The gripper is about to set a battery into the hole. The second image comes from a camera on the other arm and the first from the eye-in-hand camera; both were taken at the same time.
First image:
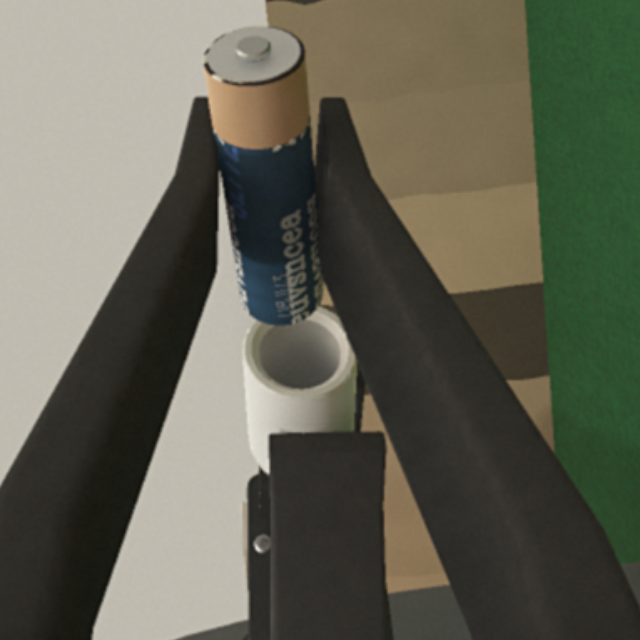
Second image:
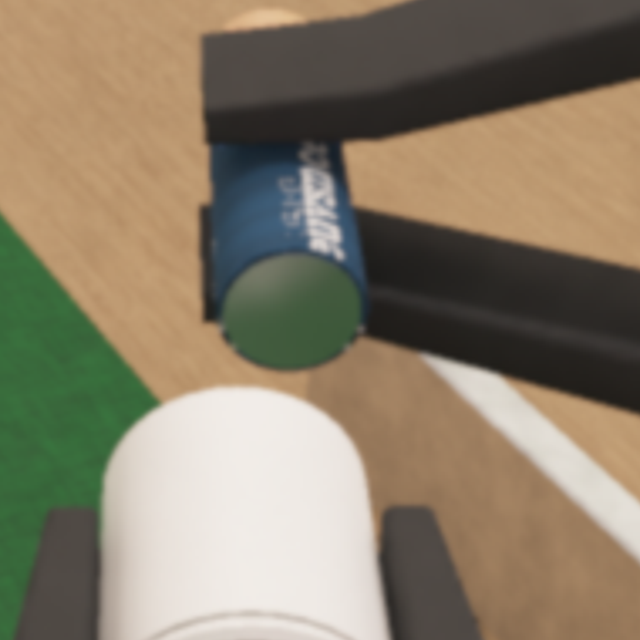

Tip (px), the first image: (281, 292)
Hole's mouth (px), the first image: (299, 348)
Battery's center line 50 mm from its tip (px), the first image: (253, 52)
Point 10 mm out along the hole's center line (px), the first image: (299, 314)
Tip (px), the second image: (291, 313)
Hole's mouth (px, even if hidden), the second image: (233, 493)
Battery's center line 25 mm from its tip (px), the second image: (278, 176)
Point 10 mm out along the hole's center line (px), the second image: (229, 425)
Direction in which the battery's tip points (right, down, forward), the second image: [-0.03, 0.63, -0.78]
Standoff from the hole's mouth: 23 mm
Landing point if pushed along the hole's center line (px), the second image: (309, 462)
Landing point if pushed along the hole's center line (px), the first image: (284, 376)

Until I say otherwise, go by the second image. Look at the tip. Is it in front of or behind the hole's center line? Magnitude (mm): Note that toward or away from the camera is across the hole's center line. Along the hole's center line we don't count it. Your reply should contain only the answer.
In front, 3 mm

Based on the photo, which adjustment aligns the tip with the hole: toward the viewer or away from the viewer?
Away

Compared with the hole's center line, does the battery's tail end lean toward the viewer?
Yes

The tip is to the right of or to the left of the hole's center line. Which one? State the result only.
Right

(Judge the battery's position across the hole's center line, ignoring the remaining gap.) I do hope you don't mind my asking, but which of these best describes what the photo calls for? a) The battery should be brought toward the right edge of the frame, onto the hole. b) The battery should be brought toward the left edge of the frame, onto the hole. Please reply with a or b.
b
